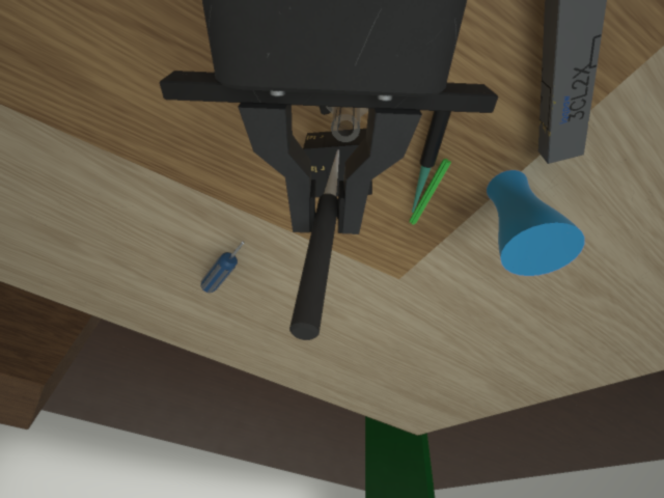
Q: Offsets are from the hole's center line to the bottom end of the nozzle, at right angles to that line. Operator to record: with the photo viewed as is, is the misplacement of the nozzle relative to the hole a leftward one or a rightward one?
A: Leftward
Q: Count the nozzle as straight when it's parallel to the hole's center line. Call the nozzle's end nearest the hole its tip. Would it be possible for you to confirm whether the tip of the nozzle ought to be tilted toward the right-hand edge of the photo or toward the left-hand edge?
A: It ought to be tilted toward the left-hand edge.
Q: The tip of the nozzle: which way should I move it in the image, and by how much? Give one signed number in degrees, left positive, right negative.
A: 2°
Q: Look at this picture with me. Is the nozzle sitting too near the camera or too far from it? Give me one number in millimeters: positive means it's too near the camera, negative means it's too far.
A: -12.4 mm
